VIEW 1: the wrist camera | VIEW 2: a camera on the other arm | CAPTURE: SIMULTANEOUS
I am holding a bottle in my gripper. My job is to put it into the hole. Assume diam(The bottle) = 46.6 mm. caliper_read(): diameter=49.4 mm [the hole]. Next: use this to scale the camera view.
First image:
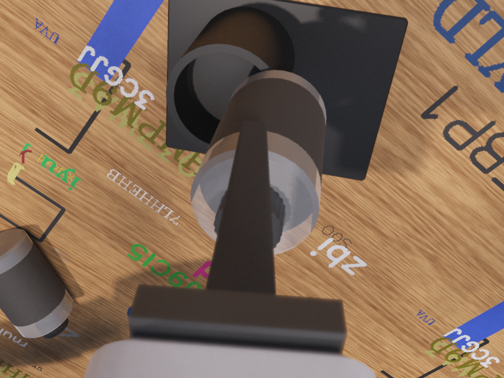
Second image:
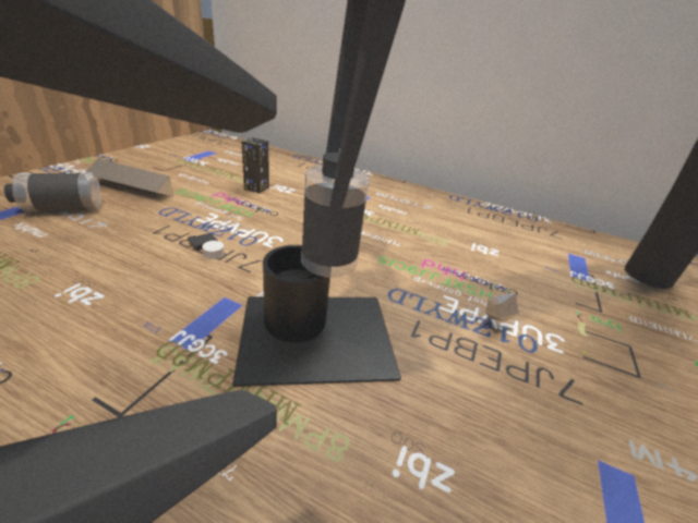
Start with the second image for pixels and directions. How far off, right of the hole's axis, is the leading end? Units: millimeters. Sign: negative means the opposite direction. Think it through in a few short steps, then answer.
Leading end at (329, 262), hole at (297, 262)
Gap along the axis ≈ 1.3 mm
Pushed straight in, it lands at (329, 263)
Its miss has a component of 31.5 px right
Scale that way ≈ 1.2 px/mm
Offset = 31.5 / 1.2 = 26.2 mm
So: 26.2
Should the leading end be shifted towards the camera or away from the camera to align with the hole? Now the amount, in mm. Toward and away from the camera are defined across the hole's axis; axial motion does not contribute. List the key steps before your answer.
The second image: leading end at (329, 262), hole at (297, 262)
The first image: leading end at (277, 115), hole at (223, 102)
Let g be the gap along the axis, d the offset away from the second image's camera, and s the offset to the right in the second image
s ≈ 26.3 mm
In the second image it looks 0.7 mm out along the axis: 0.83 g + 0.56 d - 0.03 s = 0.7
In the first image it looks -5.8 mm out along the axis: 0.45 g - 0.87 d - 0.22 s = -5.8
Solving: g = 1.3 mm, d = 0.7 mm
So: 0.7 mm towards
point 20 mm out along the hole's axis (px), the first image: (215, 121)
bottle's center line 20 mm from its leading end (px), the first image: (272, 134)
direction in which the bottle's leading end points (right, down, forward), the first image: [0.15, -0.54, 0.83]
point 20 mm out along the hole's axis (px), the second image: (298, 241)
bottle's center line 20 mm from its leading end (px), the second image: (331, 241)
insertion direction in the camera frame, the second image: [-0.11, 0.83, 0.55]
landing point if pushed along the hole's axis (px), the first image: (277, 114)
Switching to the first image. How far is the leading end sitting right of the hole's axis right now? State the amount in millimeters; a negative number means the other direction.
25.9
